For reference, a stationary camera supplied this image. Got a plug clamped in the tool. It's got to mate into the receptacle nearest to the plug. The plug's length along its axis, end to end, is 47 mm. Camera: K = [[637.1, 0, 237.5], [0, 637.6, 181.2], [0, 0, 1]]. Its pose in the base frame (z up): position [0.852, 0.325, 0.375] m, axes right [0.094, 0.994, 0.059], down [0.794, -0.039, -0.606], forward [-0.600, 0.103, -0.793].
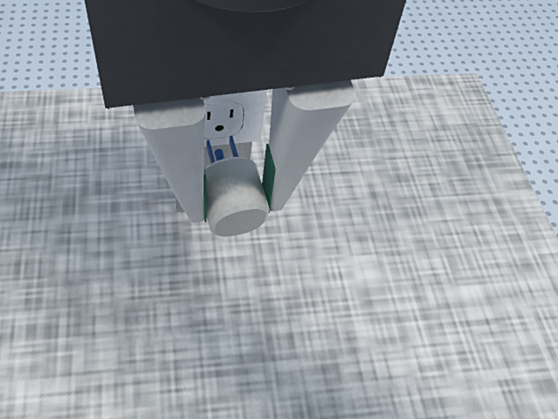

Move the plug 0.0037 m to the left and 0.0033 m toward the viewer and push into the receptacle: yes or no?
No. That move goes the wrong way. Tilt the plug's back end 2° to the left and 11° toward the viewer, pivoting on its leading end. Shift the plug 0.0037 m to the right and 0.0033 m toward the viewer. Then slide it straight in.
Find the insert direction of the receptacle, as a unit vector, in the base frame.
[-1.00, -0.10, 0.00]
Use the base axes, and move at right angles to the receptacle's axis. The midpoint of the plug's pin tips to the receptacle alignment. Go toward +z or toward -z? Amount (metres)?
+z, 0.0039 m
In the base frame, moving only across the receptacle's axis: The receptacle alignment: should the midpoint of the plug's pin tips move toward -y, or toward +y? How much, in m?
+y, 0.0030 m
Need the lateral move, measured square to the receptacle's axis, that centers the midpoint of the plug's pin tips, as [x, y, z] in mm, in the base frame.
[-0.3, 3.0, 3.9]
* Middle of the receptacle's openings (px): (219, 121)
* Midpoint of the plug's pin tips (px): (218, 145)
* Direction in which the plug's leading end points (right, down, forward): [-0.25, -0.87, 0.42]
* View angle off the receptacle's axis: 48°
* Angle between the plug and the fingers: 100°
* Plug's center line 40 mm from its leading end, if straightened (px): (232, 204)
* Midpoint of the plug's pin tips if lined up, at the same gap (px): (224, 139)
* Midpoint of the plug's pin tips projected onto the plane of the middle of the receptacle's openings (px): (214, 126)
